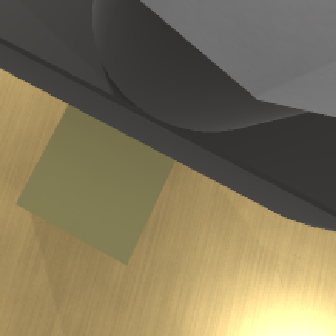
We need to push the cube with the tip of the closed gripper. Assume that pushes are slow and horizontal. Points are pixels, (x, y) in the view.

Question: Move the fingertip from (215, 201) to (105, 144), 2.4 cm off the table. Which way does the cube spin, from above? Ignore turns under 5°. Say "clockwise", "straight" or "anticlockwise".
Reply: anticlockwise

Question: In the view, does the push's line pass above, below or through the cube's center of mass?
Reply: Above it

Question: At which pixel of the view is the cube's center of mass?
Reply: (94, 176)

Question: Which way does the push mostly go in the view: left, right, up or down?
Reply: left
